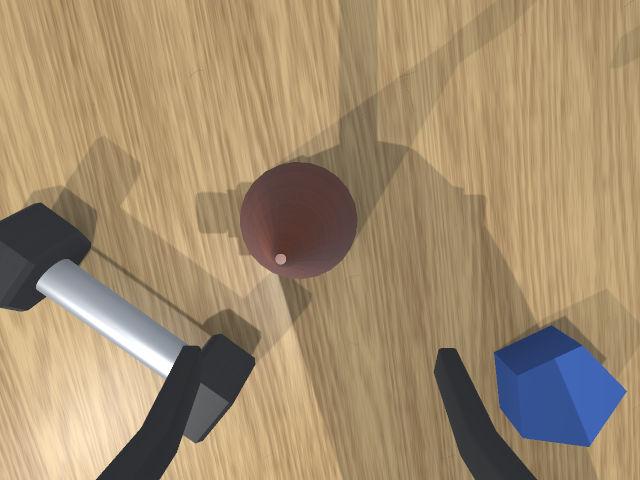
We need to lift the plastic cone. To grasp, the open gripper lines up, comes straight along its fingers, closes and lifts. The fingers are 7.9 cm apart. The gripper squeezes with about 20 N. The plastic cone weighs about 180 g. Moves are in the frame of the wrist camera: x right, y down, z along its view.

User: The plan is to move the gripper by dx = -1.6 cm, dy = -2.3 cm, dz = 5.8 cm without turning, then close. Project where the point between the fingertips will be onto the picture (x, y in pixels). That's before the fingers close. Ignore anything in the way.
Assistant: (287, 276)

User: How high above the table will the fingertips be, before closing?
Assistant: 7.5 cm

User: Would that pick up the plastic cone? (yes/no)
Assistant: no

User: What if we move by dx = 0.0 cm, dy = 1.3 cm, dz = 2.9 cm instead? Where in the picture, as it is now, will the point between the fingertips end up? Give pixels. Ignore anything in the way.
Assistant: (319, 370)

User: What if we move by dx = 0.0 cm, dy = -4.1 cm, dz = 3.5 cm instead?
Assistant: (319, 240)

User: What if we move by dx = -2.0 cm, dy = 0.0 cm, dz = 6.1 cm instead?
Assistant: (278, 322)

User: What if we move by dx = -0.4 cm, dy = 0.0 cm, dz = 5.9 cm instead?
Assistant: (312, 322)

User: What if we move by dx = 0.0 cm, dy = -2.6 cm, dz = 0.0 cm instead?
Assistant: (318, 285)

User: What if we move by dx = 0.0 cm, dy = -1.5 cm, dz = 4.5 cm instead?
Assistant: (319, 297)

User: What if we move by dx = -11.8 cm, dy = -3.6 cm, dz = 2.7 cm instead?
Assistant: (31, 251)

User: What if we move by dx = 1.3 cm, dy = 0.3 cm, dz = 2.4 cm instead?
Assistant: (351, 350)
